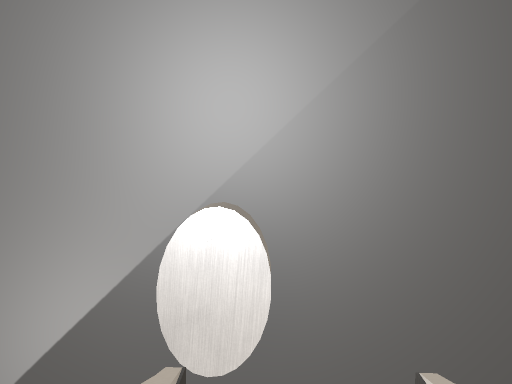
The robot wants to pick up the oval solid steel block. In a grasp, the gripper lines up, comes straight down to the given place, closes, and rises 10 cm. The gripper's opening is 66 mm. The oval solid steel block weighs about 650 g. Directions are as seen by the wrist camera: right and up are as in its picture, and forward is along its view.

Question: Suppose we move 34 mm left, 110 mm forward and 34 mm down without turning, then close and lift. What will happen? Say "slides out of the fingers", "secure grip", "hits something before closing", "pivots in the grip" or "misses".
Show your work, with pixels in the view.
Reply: Open fingertips: (150, 362) and (277, 365)
Their height above the table: 7 mm
Way in: clear.
The fingers overlap it by 17 mm from their tips.
They meet a corner or a slope.
That's too steep for friction to hold.
Answer: slides out of the fingers

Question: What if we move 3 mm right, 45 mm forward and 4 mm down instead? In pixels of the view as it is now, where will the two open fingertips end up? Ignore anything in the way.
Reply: (211, 343) and (385, 347)

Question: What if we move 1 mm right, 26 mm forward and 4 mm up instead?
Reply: (200, 338) and (394, 342)

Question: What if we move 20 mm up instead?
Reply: (185, 310) and (414, 314)

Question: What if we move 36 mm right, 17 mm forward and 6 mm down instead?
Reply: (302, 375) and (507, 380)

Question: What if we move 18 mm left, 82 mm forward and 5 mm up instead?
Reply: (171, 299) and (316, 302)
